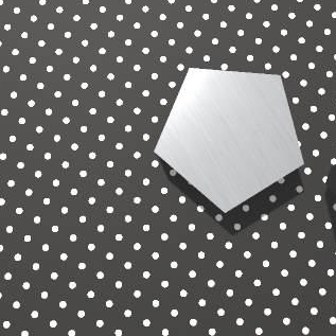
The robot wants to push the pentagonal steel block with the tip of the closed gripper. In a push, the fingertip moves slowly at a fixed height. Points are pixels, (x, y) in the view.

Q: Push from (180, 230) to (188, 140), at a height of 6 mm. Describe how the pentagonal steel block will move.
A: It slides, and turns clockwise by about 25° (seen from above).
